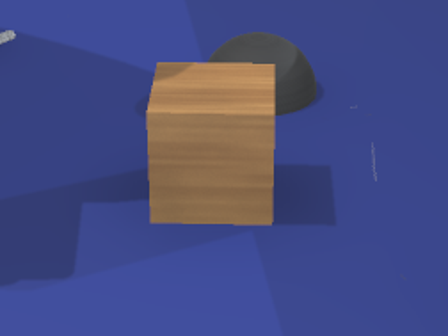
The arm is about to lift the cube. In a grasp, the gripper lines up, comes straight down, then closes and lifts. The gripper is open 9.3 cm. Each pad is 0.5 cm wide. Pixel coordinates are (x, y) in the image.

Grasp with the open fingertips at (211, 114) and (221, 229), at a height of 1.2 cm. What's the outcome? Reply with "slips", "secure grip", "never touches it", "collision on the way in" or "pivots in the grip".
secure grip
